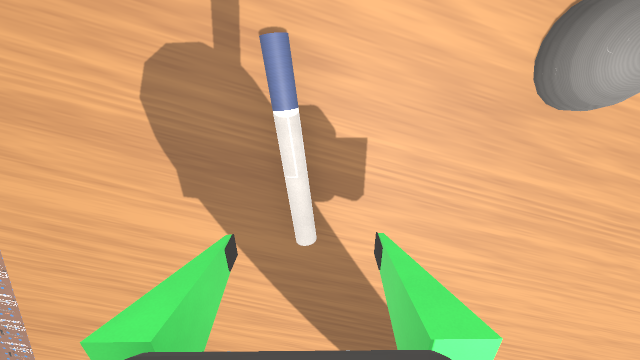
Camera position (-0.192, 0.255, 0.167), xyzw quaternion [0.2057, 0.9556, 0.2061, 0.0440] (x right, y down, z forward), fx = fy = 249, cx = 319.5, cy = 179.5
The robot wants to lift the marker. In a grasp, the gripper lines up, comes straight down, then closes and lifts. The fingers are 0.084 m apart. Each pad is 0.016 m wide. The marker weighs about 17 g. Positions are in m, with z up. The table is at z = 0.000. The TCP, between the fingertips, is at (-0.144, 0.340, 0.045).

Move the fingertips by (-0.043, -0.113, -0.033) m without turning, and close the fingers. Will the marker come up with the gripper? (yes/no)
no

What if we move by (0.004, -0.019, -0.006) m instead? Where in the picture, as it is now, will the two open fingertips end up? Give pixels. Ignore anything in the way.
(215, 216) and (355, 215)

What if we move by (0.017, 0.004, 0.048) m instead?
(175, 333) and (362, 331)
